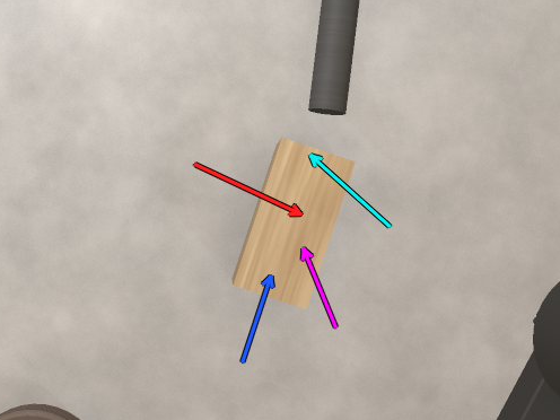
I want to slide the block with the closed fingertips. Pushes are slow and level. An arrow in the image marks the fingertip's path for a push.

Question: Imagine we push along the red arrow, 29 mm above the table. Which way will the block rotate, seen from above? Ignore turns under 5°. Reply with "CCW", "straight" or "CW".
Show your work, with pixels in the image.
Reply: The push goes from (195, 164) to (300, 213).
In the image, it goes mostly right.
The center of mass is at (290, 223).
The push's line passes above the center of mass.
Pushing right, above the center of mass, turns it clockwise.
Answer: CW
